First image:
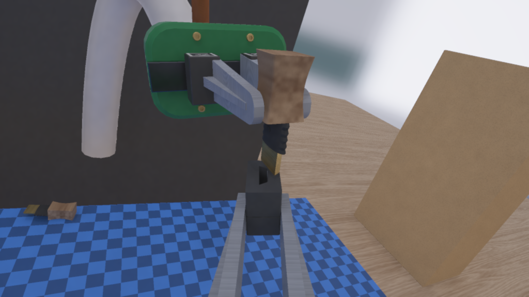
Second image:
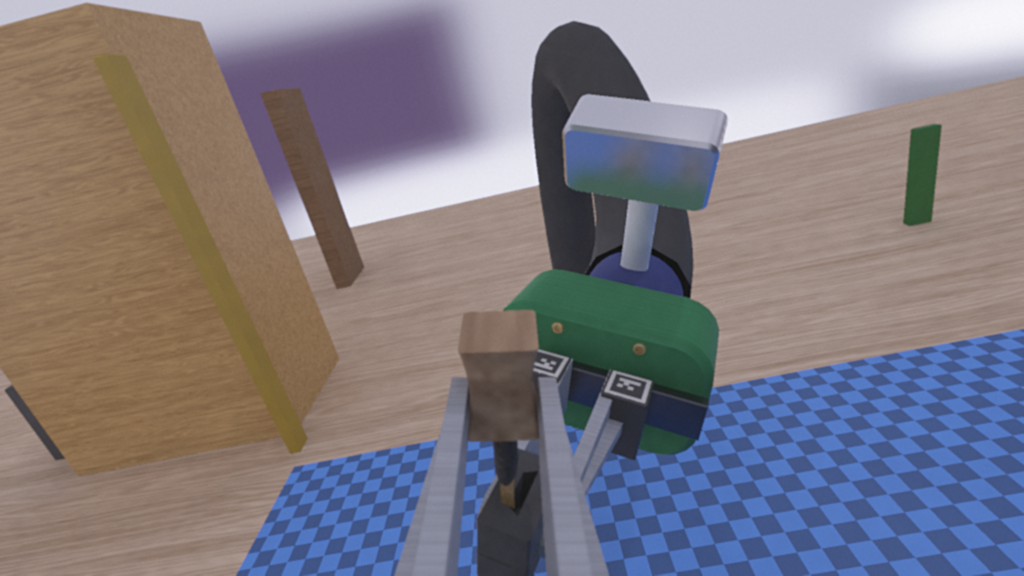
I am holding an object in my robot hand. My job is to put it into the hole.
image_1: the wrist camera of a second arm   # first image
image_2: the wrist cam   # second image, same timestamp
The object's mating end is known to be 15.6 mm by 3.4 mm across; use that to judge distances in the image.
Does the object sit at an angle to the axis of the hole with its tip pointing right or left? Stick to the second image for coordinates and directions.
Right

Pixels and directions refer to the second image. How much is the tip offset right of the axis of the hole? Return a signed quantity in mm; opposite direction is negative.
-3.9

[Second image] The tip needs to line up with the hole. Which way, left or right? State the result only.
Right

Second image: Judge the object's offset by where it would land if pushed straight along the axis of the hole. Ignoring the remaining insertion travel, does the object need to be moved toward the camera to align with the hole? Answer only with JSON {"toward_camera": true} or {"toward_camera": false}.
{"toward_camera": false}

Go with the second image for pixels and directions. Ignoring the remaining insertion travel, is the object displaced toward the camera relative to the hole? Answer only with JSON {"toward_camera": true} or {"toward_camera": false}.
{"toward_camera": true}

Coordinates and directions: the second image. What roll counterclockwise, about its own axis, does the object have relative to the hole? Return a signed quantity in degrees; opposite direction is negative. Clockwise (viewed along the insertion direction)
23

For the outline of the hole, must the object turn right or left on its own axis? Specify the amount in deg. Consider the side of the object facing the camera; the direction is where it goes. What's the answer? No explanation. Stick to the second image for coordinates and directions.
Left, 23°

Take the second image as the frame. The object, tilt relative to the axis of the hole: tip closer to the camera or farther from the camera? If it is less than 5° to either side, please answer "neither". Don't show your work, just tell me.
neither

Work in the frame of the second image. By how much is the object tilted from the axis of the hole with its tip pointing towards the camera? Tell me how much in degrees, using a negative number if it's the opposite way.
1
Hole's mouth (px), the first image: [263, 174]
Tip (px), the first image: [270, 167]
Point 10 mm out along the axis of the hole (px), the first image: [263, 155]
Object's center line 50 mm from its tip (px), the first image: [284, 52]
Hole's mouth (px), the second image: [522, 490]
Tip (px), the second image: [508, 485]
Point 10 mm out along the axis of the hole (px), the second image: [523, 464]
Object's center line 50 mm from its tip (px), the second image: [498, 330]
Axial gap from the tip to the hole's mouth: 2.7 mm
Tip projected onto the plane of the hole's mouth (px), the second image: [507, 492]
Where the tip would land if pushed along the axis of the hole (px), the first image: [270, 172]
